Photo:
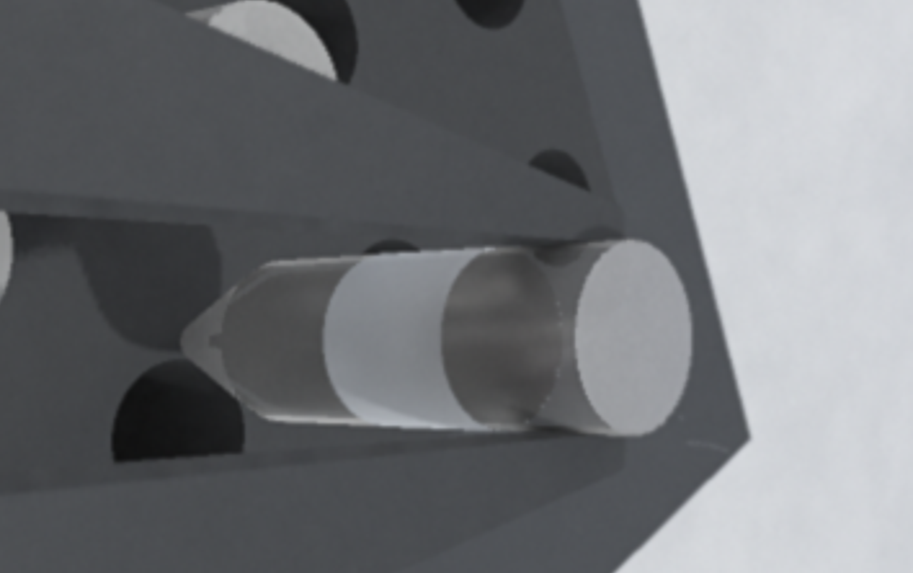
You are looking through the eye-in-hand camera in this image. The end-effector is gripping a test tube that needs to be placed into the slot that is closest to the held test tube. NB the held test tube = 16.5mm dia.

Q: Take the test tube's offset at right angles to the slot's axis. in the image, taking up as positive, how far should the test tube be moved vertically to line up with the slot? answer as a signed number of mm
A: -10.4 mm
